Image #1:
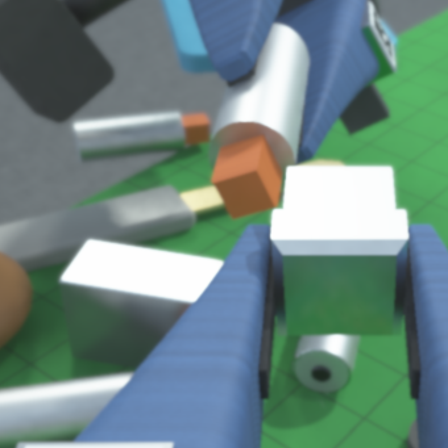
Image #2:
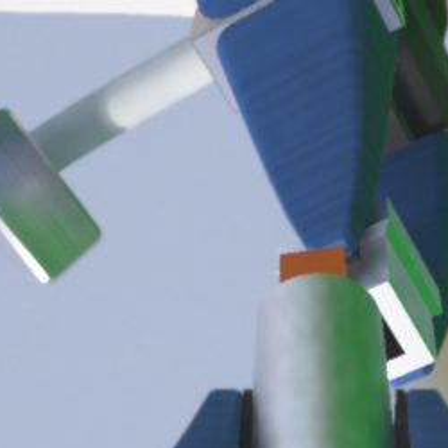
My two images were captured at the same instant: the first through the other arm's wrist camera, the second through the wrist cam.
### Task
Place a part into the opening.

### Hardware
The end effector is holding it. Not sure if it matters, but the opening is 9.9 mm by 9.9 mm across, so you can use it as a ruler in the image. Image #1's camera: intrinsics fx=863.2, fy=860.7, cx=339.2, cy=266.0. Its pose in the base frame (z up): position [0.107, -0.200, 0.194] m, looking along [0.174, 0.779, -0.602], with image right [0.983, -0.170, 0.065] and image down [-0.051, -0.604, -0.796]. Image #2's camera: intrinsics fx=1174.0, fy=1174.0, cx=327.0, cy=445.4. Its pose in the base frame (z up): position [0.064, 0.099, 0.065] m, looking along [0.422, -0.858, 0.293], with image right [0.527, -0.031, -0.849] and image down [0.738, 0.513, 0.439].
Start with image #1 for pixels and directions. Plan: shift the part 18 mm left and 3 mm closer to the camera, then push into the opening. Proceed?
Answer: No. That move goes the wrong way. Tilt the part's rear end 2° left, pivoting on its leading end. Twist it 20° counterclockwise, as seen from its rear end. Shift the part 18 mm right and 3 mm closer to the camera. Then guide it straight in.
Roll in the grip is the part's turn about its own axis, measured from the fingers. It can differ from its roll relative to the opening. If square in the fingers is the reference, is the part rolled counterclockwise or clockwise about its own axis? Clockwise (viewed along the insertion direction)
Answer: Counterclockwise
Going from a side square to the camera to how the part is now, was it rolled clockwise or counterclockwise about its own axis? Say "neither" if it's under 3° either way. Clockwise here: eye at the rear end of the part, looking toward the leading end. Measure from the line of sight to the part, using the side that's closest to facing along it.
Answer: Clockwise
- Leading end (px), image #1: (244, 195)
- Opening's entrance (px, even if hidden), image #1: (339, 207)
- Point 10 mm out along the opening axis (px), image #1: (339, 176)
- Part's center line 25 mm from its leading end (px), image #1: (258, 126)
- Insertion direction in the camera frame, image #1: [0.00, 0.65, -0.76]
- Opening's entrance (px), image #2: (363, 343)
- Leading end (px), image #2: (315, 275)
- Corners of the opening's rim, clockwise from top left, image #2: (321, 333), (377, 308), (404, 353), (349, 376)
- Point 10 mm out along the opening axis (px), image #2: (365, 381)
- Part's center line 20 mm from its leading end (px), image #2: (319, 358)
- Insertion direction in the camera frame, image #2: [-0.01, -0.65, 0.76]
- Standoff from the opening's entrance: 5 mm
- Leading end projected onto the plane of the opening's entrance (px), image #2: (315, 257)
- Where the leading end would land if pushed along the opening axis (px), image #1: (242, 211)
